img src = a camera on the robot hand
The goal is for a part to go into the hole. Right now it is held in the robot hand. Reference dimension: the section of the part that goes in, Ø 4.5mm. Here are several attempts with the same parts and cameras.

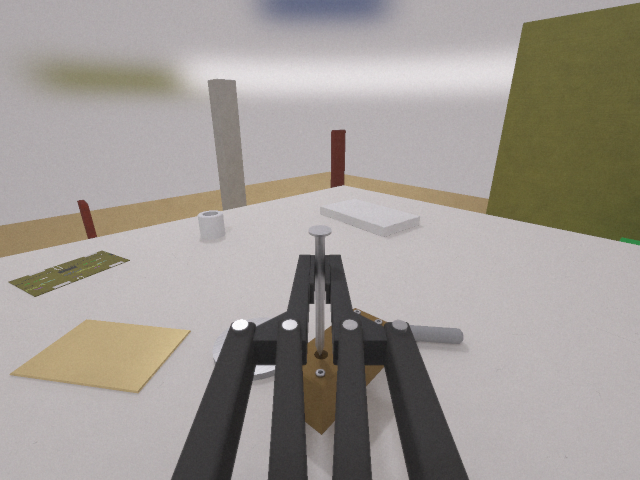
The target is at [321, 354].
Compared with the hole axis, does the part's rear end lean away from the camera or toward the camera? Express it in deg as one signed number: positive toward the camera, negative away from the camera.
5
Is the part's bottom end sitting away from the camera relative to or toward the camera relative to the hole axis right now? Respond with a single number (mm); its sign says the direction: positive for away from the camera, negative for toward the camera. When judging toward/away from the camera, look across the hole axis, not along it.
-2
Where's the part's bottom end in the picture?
[319, 355]
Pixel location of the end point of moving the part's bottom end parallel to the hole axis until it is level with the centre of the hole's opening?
[320, 356]

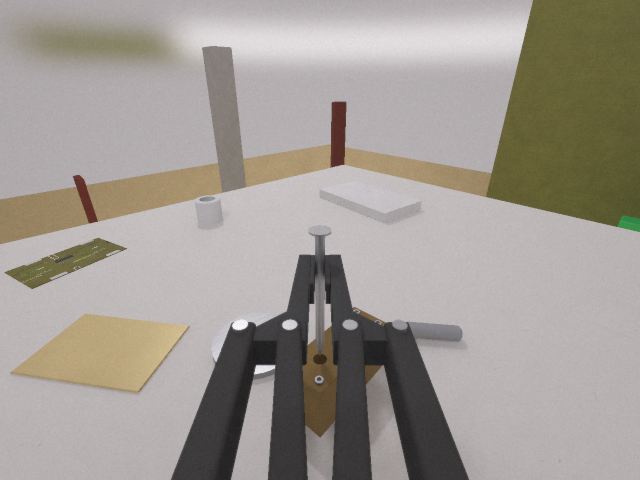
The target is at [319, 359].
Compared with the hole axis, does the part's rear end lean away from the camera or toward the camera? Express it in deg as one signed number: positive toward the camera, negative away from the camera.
0
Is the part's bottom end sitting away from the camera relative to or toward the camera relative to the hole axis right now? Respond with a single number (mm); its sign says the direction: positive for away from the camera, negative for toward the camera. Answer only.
0
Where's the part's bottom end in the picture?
[319, 355]
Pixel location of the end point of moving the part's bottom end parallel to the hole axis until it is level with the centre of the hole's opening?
[319, 359]

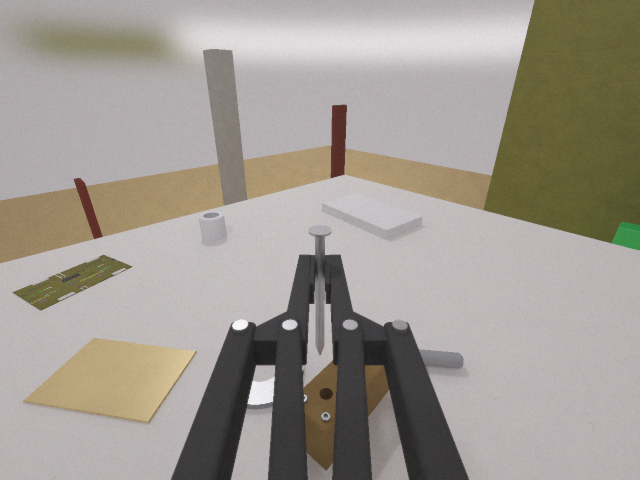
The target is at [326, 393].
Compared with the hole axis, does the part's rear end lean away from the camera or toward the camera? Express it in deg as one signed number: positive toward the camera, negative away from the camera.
0
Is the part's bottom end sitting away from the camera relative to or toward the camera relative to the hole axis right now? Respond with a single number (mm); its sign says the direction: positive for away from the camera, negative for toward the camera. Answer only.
4
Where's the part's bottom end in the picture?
[319, 355]
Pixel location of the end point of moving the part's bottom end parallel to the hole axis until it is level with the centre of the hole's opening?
[319, 386]

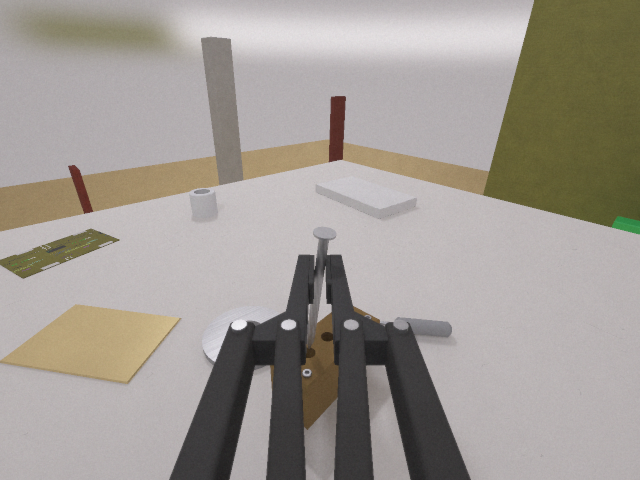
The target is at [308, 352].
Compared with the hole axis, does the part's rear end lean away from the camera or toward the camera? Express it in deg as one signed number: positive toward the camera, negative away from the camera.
4
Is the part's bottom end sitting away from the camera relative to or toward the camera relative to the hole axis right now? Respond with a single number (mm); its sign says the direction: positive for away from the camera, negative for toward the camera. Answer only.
2
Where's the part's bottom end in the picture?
[308, 348]
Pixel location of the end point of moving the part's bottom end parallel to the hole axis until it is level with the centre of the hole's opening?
[308, 349]

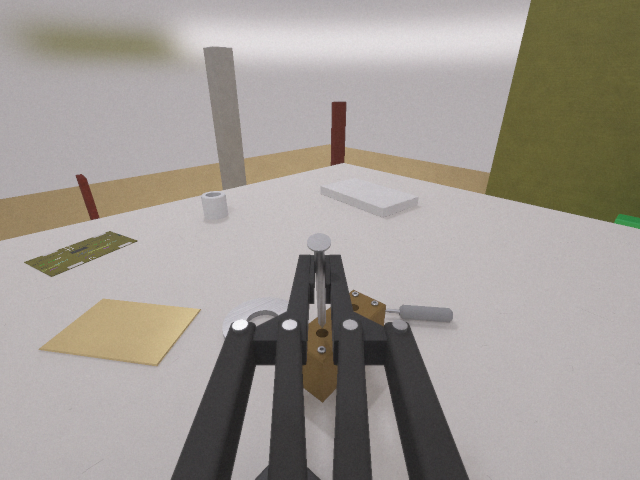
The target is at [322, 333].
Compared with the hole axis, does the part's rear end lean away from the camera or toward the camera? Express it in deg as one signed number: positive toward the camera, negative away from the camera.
20
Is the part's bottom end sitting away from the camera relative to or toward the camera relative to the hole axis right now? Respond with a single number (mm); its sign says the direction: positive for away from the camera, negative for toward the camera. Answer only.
-2
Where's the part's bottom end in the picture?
[322, 327]
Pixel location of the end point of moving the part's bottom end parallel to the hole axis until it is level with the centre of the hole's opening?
[322, 335]

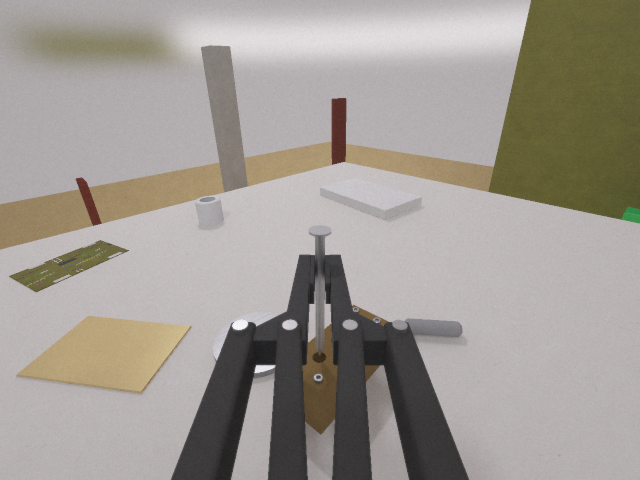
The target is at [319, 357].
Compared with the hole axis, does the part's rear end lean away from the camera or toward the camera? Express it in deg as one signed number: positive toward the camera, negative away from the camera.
0
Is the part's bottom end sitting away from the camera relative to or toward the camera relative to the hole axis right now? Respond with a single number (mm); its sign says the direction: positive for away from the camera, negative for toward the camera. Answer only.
-1
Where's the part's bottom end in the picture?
[319, 355]
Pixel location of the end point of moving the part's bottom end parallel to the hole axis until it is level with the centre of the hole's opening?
[320, 359]

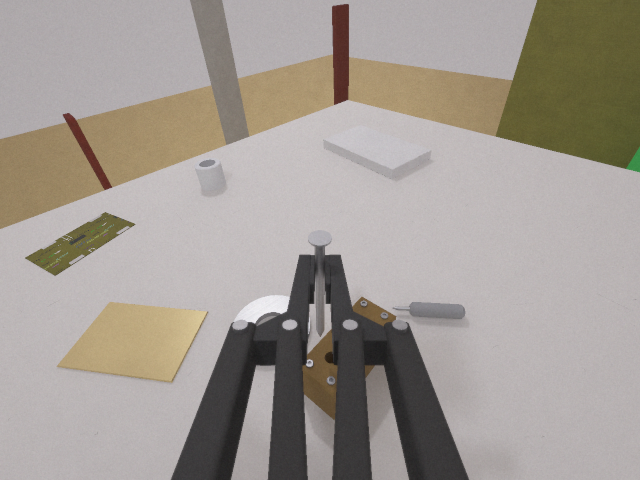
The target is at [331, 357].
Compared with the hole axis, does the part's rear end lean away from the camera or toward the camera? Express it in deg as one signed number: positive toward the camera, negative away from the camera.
0
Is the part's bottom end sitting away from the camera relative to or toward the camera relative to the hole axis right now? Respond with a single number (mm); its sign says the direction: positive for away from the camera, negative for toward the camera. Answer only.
5
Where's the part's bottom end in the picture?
[320, 336]
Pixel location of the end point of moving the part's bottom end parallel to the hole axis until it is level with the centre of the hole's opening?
[321, 350]

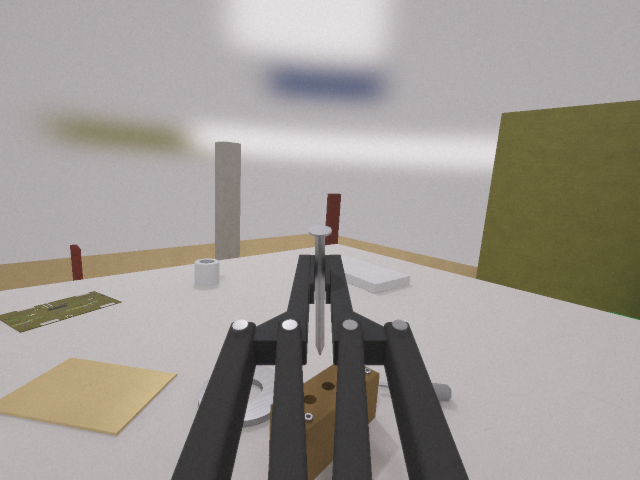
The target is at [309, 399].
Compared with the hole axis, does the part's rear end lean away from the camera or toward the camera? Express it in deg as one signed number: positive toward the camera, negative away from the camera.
15
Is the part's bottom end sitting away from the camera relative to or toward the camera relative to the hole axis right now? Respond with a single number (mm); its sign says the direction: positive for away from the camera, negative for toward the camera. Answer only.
3
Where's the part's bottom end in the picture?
[319, 355]
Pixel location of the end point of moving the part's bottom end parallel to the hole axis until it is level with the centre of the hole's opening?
[317, 396]
